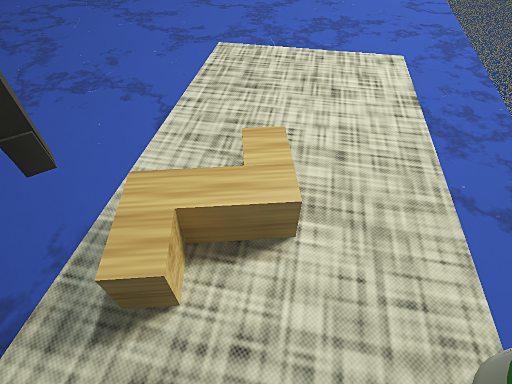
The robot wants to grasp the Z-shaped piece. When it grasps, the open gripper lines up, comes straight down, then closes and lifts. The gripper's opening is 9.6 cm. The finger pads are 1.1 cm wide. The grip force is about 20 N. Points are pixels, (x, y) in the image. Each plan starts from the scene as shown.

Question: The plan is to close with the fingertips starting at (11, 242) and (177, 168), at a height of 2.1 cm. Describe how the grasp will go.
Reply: A finger catches its edge, and pushes it aside.

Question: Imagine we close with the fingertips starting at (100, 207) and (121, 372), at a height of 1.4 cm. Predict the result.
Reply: It slips out as the fingers close.

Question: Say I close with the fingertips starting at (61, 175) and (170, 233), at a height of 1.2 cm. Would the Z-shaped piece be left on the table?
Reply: Yes

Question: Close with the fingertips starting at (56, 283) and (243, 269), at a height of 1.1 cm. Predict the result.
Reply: It's held firmly, and lifts cleanly.

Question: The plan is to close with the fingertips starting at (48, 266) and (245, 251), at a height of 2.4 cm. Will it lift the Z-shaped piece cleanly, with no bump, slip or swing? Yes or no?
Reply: Yes

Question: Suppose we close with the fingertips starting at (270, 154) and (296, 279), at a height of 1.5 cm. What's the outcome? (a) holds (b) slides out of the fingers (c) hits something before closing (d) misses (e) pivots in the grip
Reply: c

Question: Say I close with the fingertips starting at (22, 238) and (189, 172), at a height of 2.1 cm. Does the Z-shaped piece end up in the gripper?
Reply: No.

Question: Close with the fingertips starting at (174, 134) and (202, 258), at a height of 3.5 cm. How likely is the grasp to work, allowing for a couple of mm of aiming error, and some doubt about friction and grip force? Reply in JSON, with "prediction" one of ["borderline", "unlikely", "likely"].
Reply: {"prediction": "borderline"}
